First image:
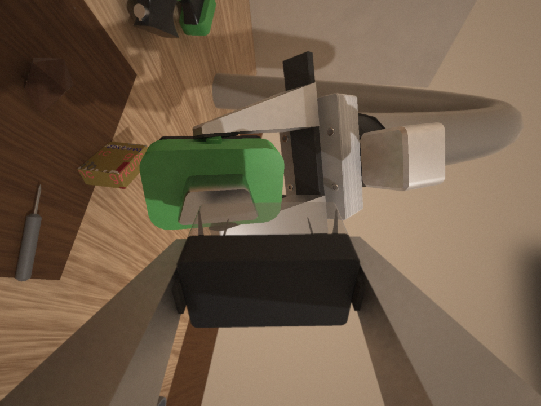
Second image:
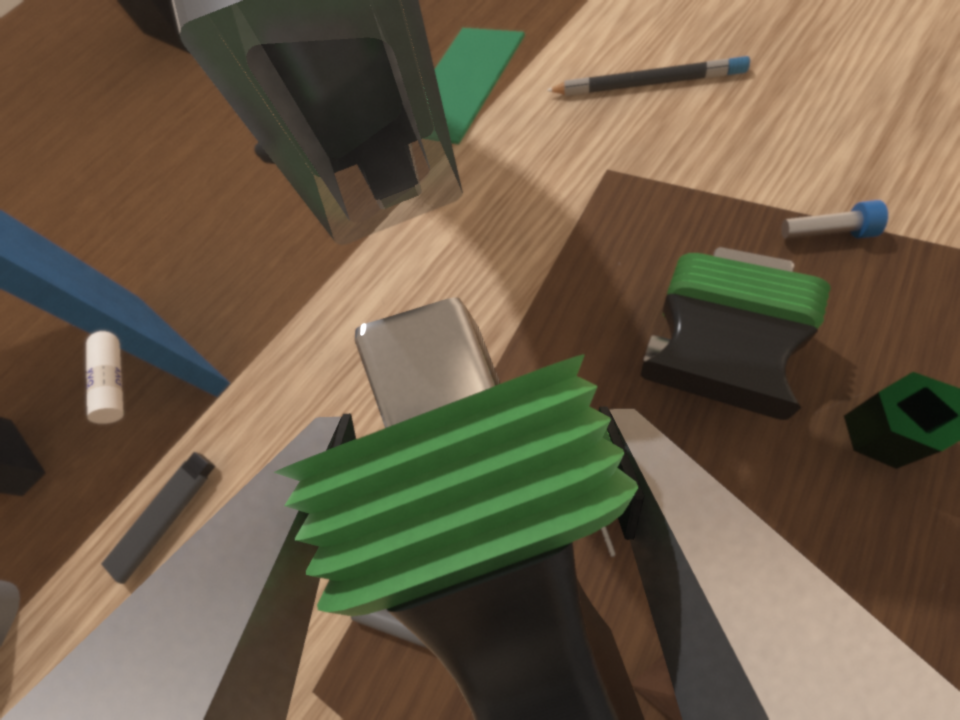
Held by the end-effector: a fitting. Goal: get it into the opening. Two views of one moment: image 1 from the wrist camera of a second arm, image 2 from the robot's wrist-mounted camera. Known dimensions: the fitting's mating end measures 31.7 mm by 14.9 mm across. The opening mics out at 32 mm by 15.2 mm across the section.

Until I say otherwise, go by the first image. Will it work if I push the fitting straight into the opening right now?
Not yet. Swing the fitting's rear end 11.3° to the right and 2.8° toward the viewer, pivoting on its leading end. Roll it 3.4° clockwise, as seen from its rear end. Shift the fitting 18.1 mm to the right and 5.4 mm toward the viewer. Then push it straight in.
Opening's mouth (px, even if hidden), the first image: [268, 234]
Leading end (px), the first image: [218, 207]
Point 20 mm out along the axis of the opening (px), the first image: [267, 202]
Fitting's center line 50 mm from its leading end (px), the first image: [213, 160]
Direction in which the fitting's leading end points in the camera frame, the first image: [0.22, 0.49, -0.85]
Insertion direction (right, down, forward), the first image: [0.01, 0.51, -0.86]
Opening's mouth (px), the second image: [361, 138]
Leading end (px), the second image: [426, 326]
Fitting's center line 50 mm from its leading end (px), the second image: [542, 639]
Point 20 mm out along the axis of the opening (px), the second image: [407, 261]
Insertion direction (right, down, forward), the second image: [-0.35, -0.89, 0.30]
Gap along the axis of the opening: 20.6 mm
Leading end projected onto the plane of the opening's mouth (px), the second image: [388, 222]
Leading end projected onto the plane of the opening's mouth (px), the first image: [209, 240]
